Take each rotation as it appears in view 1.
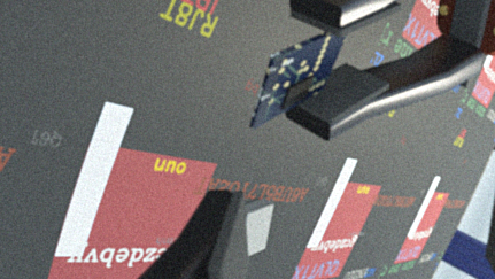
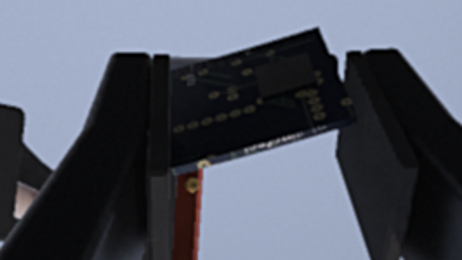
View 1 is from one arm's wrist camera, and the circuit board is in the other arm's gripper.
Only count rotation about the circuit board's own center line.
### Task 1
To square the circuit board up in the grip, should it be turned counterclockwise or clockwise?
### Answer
counterclockwise
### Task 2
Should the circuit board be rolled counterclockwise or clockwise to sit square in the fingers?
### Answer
counterclockwise
